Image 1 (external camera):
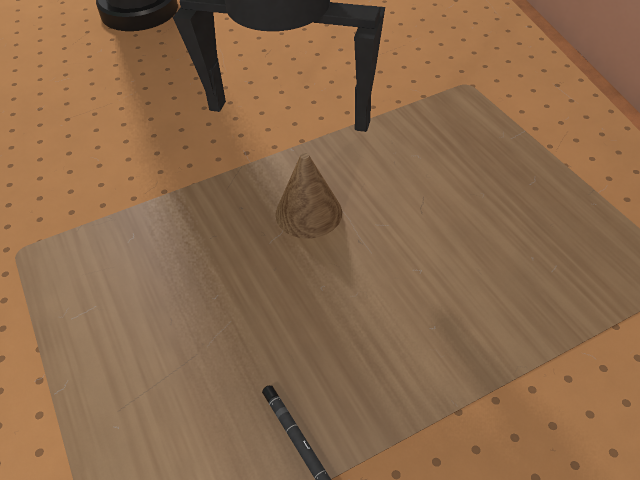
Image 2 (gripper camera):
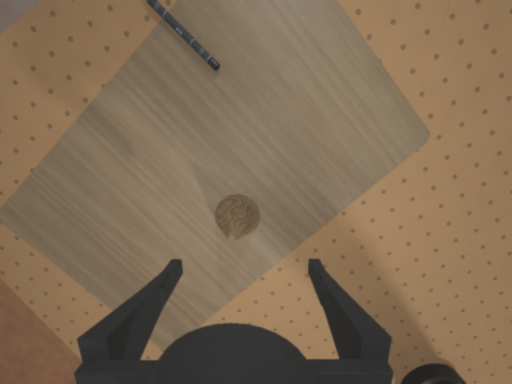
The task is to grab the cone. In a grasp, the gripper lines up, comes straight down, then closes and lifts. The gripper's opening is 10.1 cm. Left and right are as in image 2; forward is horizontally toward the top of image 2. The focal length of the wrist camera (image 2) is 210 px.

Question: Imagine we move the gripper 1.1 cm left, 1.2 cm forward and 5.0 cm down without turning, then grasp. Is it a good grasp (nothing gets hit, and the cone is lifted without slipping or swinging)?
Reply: Yes.

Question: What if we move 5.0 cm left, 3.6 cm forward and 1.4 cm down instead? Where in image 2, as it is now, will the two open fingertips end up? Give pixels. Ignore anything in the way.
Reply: (125, 217) and (246, 216)

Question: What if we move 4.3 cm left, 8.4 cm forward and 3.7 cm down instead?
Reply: (141, 158) and (254, 157)
